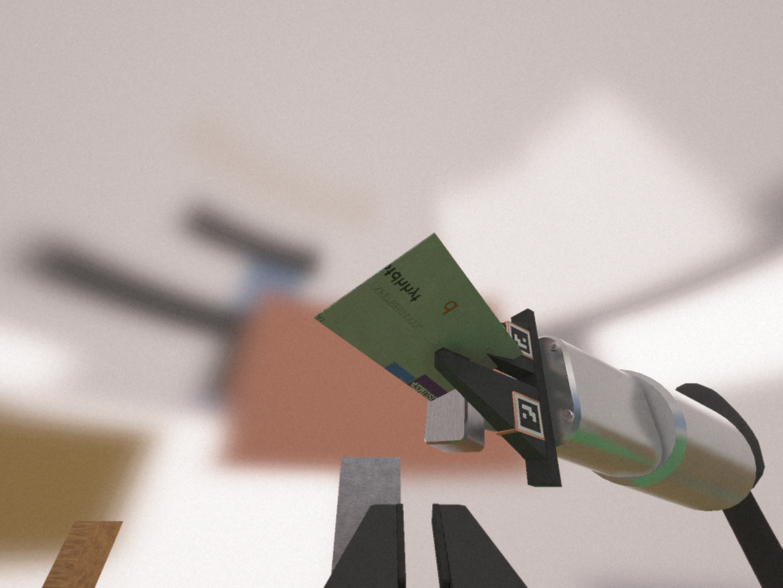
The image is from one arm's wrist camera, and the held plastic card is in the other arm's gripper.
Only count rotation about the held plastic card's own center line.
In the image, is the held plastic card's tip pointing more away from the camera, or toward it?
toward
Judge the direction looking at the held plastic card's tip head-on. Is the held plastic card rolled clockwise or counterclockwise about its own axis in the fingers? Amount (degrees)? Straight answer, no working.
21.3° counterclockwise
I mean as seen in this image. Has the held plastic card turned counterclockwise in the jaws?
yes
